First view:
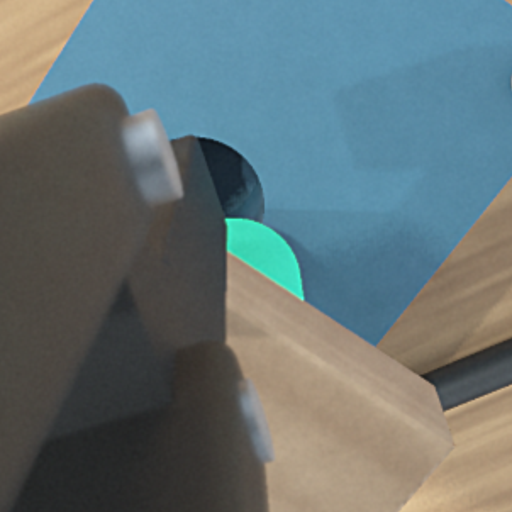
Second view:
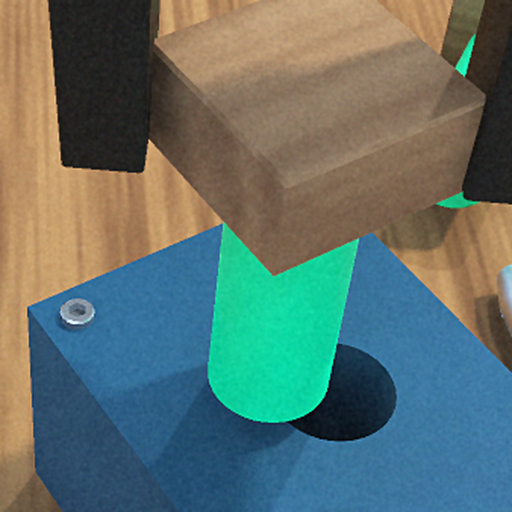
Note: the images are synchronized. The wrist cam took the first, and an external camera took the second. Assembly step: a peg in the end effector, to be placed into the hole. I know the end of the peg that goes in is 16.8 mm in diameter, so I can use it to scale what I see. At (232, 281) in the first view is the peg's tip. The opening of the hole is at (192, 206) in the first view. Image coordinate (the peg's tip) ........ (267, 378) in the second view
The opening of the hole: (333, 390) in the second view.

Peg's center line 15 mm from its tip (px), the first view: (232, 323)
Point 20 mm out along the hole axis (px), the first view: (187, 255)
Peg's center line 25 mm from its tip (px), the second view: (287, 253)
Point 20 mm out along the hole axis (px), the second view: (353, 296)
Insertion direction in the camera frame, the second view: [-0.01, 0.63, 0.77]
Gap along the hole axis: 3.9 mm
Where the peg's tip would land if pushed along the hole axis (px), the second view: (264, 395)
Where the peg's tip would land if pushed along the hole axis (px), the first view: (232, 271)
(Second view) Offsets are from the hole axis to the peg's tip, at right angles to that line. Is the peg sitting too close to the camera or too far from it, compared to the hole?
Too close
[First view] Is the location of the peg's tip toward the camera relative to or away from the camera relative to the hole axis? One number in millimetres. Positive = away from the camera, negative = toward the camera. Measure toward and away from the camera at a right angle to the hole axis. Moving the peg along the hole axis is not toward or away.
8.3
